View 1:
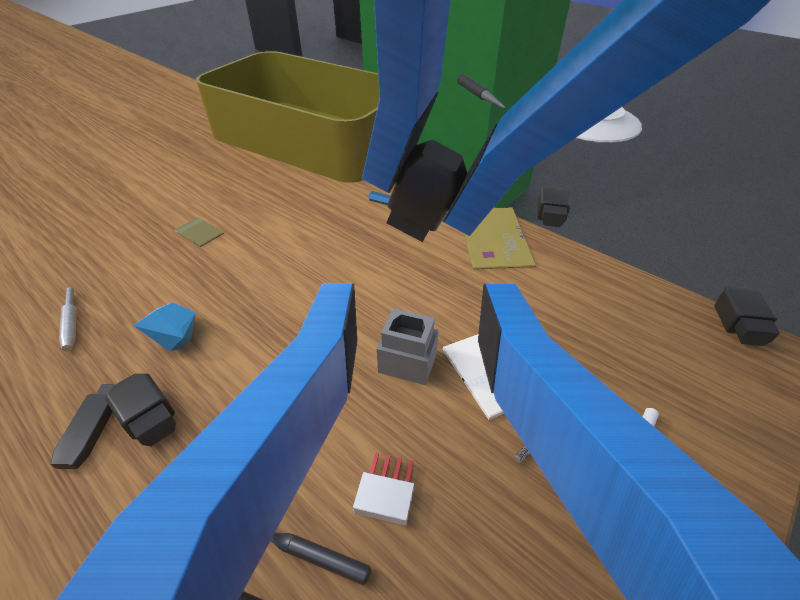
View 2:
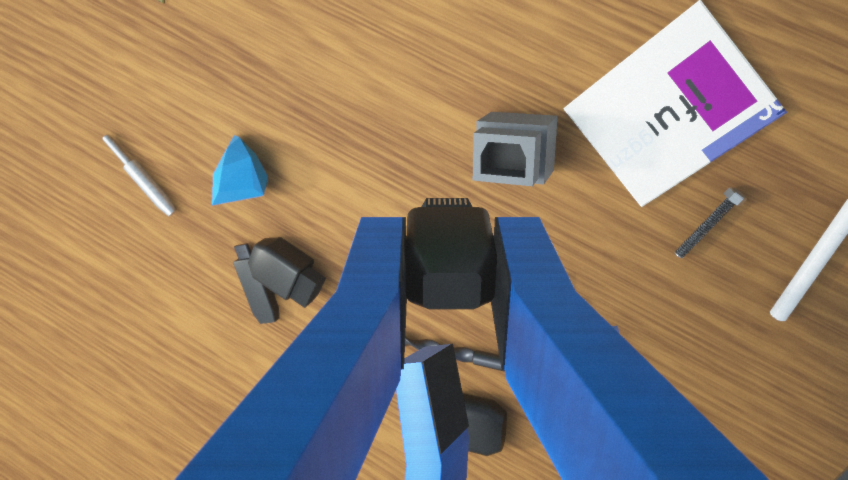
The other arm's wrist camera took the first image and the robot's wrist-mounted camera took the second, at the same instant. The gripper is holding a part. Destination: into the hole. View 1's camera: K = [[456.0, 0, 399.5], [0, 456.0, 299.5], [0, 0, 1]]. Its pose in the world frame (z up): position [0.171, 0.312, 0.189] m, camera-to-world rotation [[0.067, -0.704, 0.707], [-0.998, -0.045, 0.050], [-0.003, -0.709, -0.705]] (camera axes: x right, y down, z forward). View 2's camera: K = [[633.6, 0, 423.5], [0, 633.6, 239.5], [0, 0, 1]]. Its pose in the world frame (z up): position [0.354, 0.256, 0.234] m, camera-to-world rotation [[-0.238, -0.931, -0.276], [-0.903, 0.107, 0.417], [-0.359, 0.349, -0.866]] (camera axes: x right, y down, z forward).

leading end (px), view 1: (409, 223)
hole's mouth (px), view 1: (408, 325)
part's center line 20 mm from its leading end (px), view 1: (427, 187)
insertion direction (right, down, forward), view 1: [0.00, 0.71, 0.71]
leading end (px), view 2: (446, 216)
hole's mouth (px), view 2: (503, 159)
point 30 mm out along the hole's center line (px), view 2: (477, 183)
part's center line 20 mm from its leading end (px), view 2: (449, 256)
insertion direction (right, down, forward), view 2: [0.36, -0.35, 0.87]
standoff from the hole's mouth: 58.4 mm
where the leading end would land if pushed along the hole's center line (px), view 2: (503, 162)
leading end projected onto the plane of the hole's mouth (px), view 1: (407, 326)
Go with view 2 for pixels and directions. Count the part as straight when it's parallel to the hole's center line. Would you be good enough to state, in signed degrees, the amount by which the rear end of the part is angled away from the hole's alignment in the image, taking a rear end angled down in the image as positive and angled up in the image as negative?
+7°
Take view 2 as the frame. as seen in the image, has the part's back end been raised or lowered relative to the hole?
it's been lowered.
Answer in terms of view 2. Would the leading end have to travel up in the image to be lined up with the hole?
yes
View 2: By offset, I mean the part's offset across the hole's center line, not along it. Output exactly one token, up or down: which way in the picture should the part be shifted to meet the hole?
up
